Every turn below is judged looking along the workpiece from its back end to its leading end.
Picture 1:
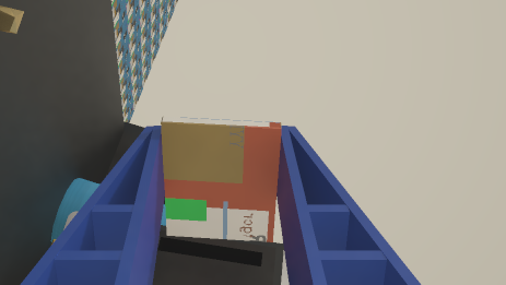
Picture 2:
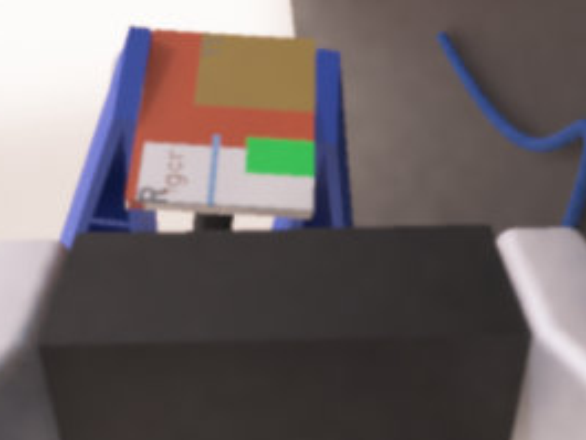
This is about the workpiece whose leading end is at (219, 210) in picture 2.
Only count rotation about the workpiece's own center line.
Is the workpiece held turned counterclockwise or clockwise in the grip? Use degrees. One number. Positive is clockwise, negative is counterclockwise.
+4

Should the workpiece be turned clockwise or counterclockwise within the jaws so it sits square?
counterclockwise
